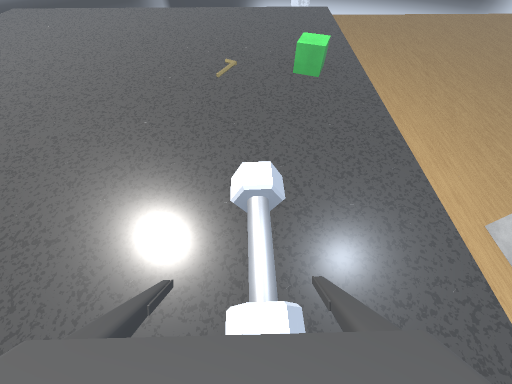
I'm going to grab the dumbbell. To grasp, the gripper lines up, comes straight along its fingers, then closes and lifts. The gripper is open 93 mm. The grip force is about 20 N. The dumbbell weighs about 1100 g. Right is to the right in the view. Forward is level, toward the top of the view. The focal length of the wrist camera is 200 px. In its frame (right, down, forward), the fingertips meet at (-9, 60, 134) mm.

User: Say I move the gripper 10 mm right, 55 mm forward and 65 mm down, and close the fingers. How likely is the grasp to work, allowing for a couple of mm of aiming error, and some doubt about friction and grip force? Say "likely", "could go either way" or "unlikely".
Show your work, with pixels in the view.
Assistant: Open fingertips: (215, 240) and (300, 238)
Their height above the table: 6 mm
Way in: clear.
The fingers overlap it by 42 mm from their tips.
Width at the pads: 23 mm
Once gripped, the pads press on it head-on.
Weight: about 1100 g
Center of mass: (260, 245)
The pads can hold that.
Answer: likely

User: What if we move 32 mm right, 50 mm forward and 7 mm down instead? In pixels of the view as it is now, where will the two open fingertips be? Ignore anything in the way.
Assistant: (228, 220) and (339, 217)

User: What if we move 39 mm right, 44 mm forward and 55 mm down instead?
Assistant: (240, 246) and (331, 244)

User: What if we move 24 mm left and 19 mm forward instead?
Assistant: (146, 255) and (274, 251)

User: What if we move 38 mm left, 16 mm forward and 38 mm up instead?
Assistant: (88, 239) and (254, 235)
